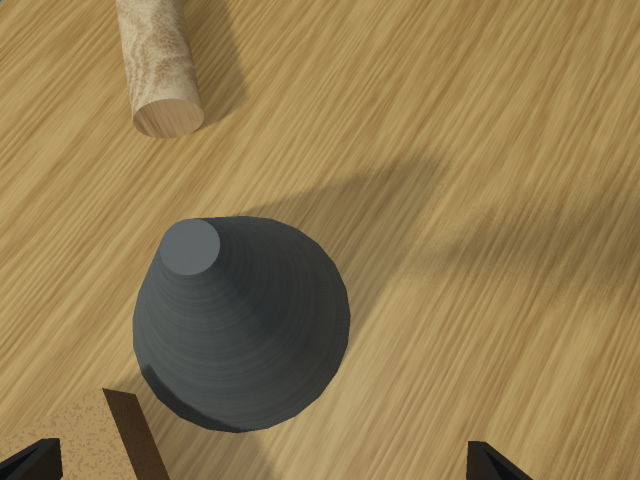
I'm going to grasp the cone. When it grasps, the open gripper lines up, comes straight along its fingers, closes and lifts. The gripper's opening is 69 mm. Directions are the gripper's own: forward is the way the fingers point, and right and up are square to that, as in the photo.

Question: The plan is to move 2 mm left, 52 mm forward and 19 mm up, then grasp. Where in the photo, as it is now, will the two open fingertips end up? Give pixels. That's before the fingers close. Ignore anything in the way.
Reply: (141, 271) and (410, 273)

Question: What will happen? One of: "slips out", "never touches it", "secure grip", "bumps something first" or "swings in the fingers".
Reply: secure grip
